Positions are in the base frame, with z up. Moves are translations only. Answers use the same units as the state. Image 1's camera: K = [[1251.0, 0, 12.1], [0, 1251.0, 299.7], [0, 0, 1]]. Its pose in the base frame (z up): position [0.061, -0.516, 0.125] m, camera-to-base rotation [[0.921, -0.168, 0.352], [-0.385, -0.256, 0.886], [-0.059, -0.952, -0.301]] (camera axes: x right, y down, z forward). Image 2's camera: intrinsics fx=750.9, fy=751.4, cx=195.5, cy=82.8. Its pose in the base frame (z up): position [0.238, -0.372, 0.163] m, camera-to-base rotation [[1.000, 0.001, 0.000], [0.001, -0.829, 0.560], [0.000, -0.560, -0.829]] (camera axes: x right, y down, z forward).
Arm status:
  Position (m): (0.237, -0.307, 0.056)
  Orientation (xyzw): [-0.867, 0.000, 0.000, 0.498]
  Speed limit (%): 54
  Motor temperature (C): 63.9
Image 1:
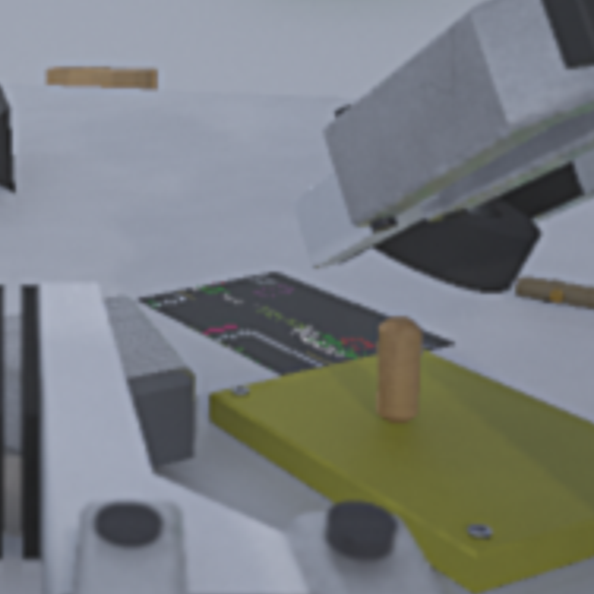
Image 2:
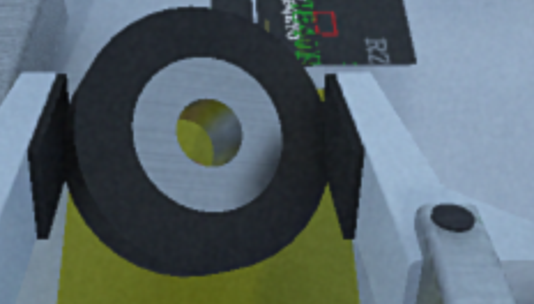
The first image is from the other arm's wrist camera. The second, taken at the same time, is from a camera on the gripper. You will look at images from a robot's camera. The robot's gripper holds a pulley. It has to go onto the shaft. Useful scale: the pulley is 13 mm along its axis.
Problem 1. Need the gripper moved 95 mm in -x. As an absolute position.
(0.142, -0.307, 0.056)

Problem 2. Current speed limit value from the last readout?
54%
